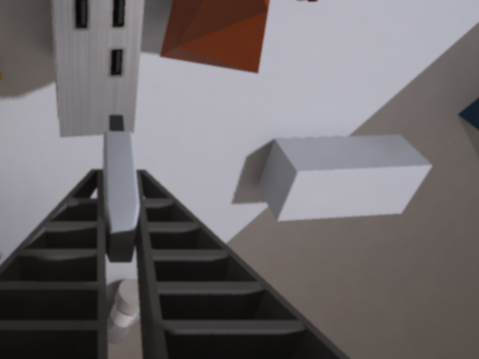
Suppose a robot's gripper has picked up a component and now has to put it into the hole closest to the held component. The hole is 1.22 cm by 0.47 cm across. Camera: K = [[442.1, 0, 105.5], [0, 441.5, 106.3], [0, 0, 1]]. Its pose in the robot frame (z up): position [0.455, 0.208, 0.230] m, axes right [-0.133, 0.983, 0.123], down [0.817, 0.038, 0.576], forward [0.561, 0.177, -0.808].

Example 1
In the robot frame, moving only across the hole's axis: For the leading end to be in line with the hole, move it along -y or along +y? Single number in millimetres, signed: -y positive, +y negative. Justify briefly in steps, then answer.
Move right ≈ 6.4 mm, along [-0.35, 0.94, 0.00]
Move farther from the camera ≈ 0.6 mm, along [0.94, 0.35, 0.00]
y: 6.4 × 0.94 + 0.6 × 0.35 = 6.2 mm
So: -6.2
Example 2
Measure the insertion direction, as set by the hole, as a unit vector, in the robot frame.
[0.00, 0.00, -1.00]
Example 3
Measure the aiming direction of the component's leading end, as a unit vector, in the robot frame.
[-0.02, 0.11, -0.99]
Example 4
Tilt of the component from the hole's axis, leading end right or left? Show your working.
Leading end at [115, 129]
30 mm back along its center line: [119, 197]
If it were straight, that would be at [130, 196]
The difference has a component of 11.7 px left
At about 3.64 px/mm, that's 11.7 / 3.64 = 3.2 mm
Its rear end leans asin(3.2 / 30) = 6° that way, so its leading end points right
So: Right
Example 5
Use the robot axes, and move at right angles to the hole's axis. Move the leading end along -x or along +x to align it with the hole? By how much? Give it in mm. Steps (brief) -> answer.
Move right ≈ 6.4 mm, along [-0.35, 0.94, 0.00]
Move farther from the camera ≈ 0.6 mm, along [0.94, 0.35, 0.00]
x: 6.4 × -0.35 + 0.6 × 0.94 = -1.7 mm
So: 1.7 mm -x
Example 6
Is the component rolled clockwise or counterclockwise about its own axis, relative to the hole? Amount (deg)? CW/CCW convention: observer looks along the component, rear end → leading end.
0°
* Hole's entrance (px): [116, 62]
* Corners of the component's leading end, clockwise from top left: [109, 114], [123, 114], [121, 143], [108, 142]
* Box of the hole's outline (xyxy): [110, 49, 122, 75]
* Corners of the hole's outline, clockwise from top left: [111, 49], [122, 49], [121, 75], [110, 75]
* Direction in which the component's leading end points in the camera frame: [-0.01, -0.58, 0.81]
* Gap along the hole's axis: 42.1 mm
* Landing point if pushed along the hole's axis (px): [100, 65]
